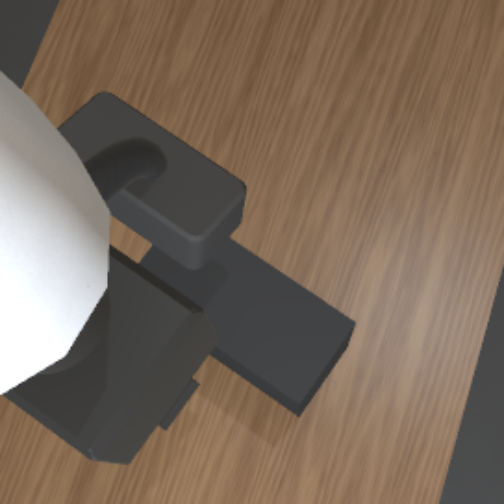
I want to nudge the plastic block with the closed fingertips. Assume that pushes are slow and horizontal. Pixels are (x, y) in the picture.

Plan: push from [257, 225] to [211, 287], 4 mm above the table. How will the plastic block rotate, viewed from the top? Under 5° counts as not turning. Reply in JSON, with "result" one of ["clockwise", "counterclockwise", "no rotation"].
{"result": "counterclockwise"}
